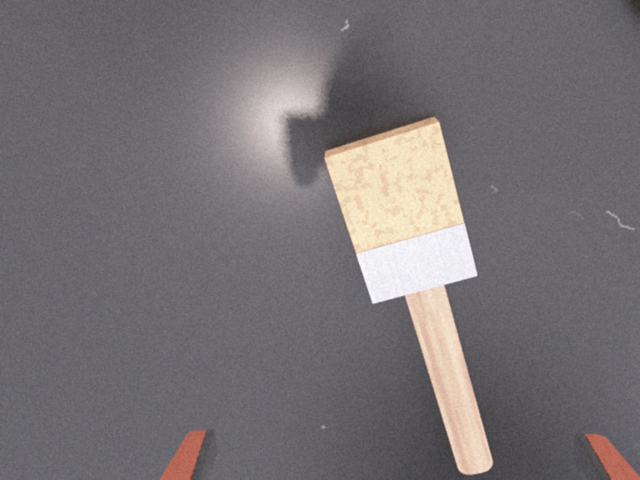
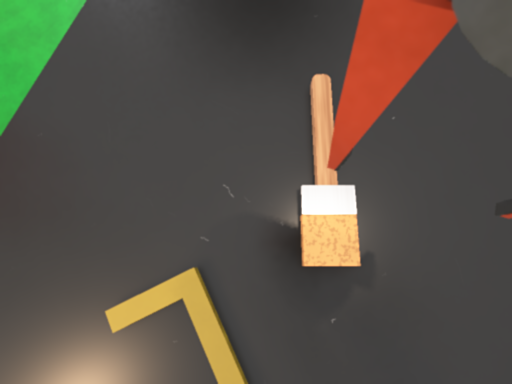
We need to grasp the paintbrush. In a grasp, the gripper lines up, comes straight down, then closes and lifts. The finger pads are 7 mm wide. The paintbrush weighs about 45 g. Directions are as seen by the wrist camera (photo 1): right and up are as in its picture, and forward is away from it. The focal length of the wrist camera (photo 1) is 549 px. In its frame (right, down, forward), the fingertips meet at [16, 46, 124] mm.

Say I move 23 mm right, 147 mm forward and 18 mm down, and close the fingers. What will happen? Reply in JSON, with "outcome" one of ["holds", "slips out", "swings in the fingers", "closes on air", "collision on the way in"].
{"outcome": "holds"}
